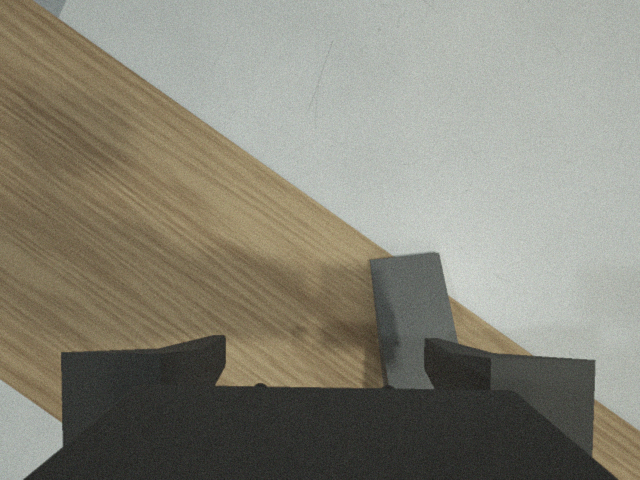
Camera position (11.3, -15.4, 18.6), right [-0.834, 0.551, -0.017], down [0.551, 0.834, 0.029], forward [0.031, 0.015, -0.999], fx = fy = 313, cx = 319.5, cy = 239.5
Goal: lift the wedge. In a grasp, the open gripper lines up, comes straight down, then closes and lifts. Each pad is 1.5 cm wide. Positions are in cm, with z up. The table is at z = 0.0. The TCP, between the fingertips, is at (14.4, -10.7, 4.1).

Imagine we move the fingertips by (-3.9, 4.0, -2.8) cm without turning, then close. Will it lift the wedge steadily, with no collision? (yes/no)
yes

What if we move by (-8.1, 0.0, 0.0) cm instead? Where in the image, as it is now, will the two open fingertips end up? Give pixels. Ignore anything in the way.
(369, 256) and (572, 258)

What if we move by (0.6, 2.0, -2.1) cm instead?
(249, 372) and (422, 375)

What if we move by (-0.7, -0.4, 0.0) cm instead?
(233, 334) and (431, 337)

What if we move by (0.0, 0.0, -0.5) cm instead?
(229, 346) and (420, 348)
